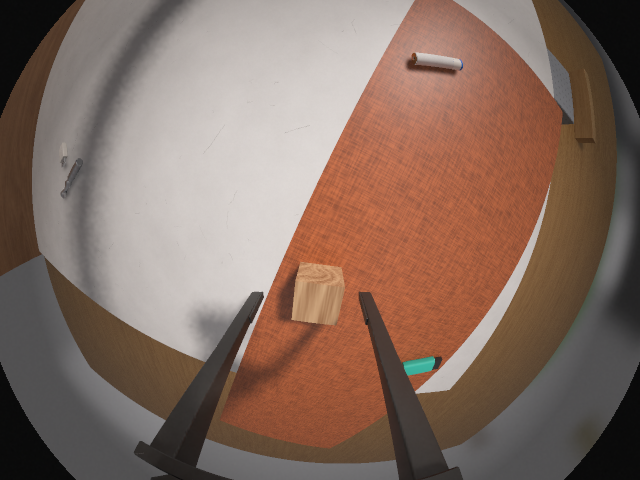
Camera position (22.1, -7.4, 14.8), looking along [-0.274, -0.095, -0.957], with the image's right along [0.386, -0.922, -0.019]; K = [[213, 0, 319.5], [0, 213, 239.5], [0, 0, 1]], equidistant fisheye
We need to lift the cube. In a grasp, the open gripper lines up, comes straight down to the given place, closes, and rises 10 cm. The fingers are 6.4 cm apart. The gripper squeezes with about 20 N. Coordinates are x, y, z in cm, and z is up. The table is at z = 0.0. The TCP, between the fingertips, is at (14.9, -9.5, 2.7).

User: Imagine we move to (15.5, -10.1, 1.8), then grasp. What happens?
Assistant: It's held firmly, and lifts cleanly.
